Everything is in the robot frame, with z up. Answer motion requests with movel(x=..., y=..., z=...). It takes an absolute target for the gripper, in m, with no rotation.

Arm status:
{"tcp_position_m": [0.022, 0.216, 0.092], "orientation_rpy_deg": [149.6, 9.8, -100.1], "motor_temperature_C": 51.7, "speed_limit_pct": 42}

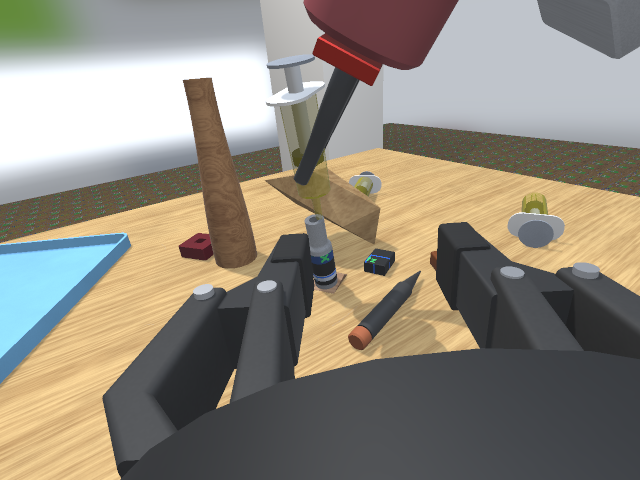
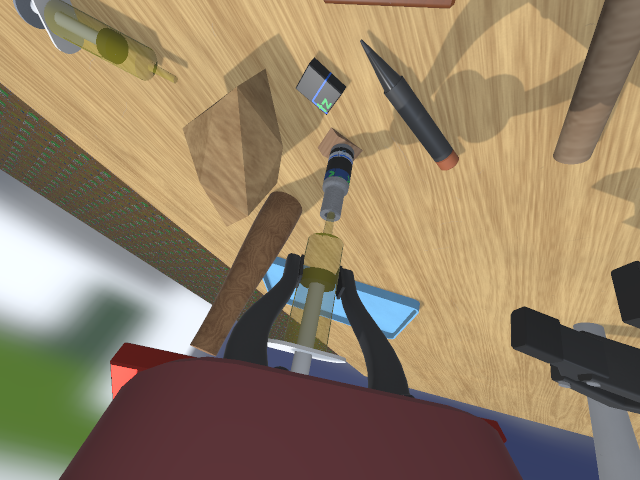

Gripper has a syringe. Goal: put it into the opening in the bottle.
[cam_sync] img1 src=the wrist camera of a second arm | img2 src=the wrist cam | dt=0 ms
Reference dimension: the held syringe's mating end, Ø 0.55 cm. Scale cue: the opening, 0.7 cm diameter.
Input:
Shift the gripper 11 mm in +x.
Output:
movel(x=0.033, y=0.216, z=0.092)
